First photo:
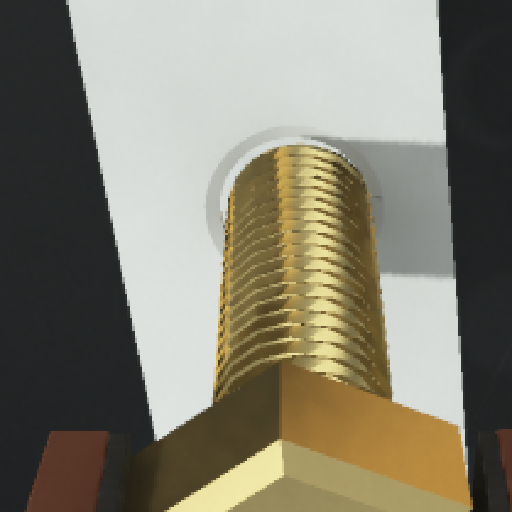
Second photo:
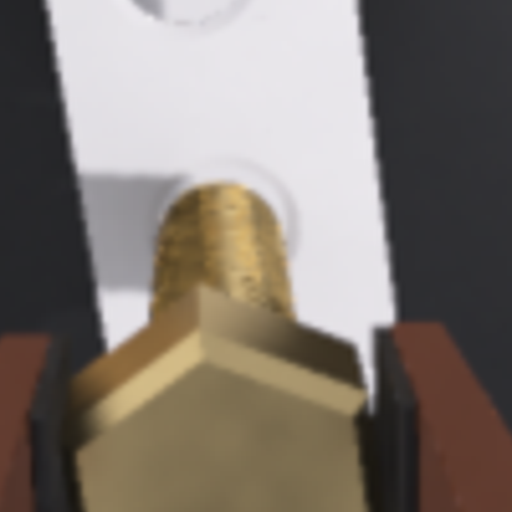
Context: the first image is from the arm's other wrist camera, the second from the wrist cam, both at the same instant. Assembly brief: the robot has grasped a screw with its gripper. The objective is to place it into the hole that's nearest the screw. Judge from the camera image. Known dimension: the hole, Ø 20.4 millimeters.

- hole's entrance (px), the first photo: (294, 211)
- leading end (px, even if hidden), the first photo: (299, 209)
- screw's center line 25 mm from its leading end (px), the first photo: (300, 297)
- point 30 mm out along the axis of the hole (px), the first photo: (294, 316)
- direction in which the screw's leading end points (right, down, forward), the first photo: [-0.02, -0.58, 0.82]
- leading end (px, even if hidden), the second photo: (219, 238)
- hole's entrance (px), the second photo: (223, 230)
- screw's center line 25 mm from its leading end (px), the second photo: (220, 293)
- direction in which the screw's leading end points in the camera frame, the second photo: [0.00, -0.22, 0.98]
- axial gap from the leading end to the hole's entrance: 1.4 mm
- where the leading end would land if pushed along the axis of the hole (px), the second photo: (219, 235)
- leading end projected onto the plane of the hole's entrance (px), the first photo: (299, 205)
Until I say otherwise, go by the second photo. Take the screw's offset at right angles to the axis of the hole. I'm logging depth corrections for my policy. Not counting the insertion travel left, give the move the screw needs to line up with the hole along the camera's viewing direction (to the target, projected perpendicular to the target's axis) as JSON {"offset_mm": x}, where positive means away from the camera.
{"offset_mm": -0.9}
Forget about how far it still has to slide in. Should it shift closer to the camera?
Yes
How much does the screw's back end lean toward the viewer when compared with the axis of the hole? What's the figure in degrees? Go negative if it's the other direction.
0
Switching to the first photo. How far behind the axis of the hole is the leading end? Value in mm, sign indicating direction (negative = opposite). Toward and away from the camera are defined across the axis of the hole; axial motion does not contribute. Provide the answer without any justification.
-0.9
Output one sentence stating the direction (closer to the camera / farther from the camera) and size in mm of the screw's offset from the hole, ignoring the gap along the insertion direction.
The screw is 0.9 mm closer to the camera.
